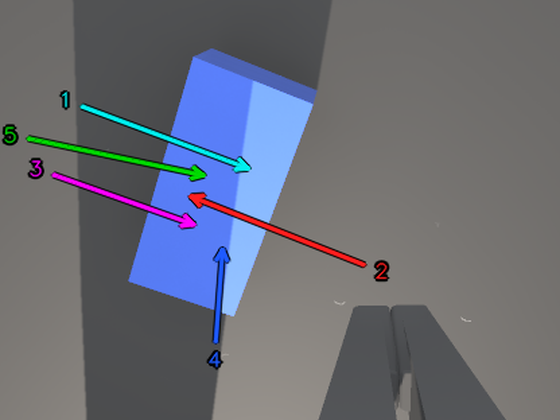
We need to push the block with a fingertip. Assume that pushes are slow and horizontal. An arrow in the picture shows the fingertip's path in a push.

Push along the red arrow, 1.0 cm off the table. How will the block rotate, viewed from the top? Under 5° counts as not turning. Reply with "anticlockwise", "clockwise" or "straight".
clockwise
